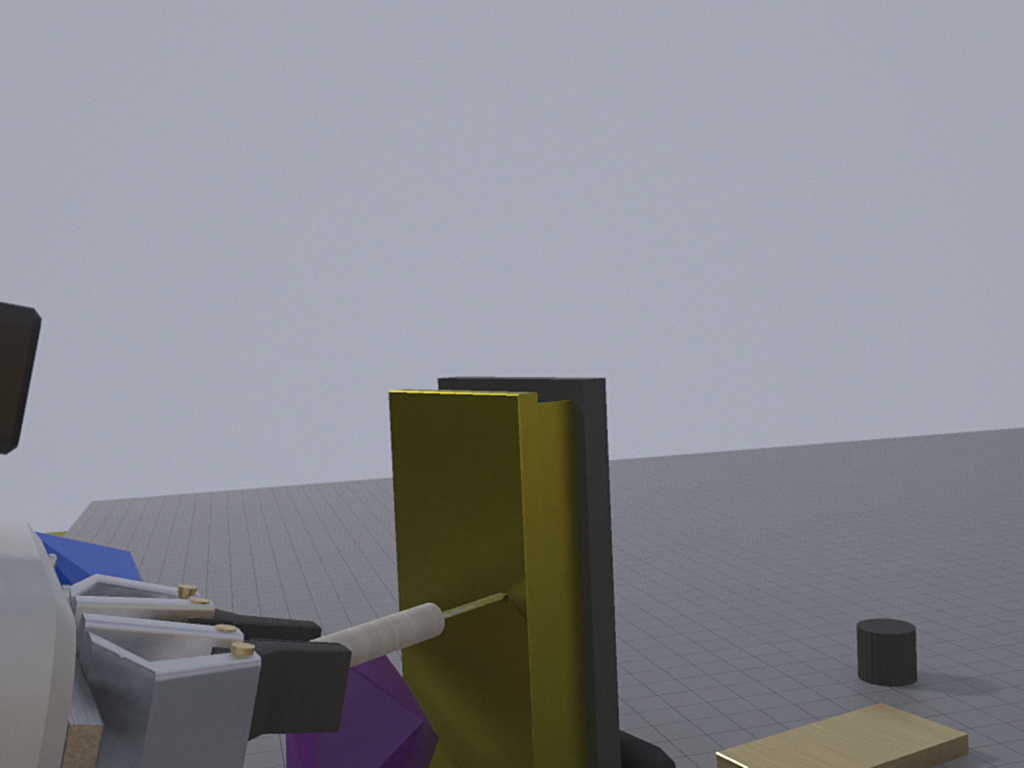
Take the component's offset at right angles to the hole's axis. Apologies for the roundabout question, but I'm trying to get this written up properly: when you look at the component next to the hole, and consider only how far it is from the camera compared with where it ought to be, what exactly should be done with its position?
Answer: Move it farther from the camera
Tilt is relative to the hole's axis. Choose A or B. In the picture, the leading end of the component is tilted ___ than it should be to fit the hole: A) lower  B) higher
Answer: B
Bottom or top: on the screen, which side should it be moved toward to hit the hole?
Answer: bottom
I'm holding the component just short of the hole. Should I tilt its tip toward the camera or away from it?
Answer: Toward the camera.
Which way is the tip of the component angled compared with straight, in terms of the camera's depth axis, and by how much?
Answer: Away from the camera, 15°
